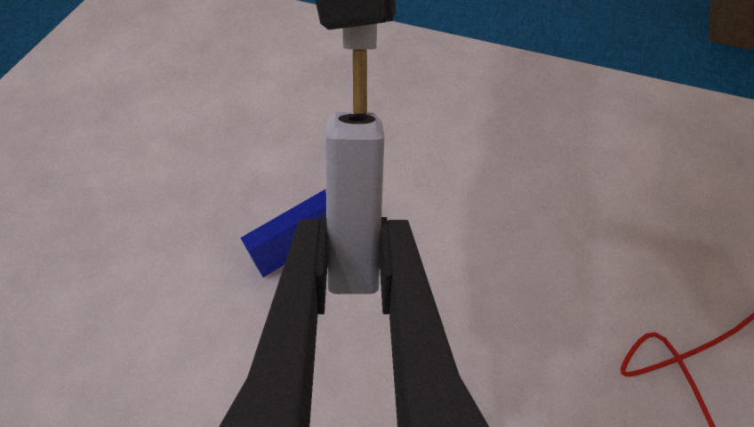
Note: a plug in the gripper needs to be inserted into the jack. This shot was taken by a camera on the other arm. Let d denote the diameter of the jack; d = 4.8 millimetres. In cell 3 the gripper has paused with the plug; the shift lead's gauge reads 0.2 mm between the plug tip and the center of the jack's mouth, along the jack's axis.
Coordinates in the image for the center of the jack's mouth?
(356, 118)

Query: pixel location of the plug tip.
(360, 114)

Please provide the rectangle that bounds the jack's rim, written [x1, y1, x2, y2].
[348, 116, 365, 121]

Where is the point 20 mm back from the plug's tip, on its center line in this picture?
(359, 40)

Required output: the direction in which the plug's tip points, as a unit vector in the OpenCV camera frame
[-0.01, 0.92, 0.39]

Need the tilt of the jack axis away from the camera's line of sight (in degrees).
74°

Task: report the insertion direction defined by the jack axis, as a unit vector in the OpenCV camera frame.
[-0.03, 0.89, 0.45]

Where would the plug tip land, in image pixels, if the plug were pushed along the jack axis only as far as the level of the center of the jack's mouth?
(360, 115)

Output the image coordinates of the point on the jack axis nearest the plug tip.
(356, 118)

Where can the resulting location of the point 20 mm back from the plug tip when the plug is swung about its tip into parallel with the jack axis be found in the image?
(361, 40)

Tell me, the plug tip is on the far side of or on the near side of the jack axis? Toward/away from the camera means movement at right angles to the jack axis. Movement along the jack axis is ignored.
far side

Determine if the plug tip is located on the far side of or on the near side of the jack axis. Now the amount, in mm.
far side, 3.9 mm

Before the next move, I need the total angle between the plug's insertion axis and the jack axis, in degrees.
4°
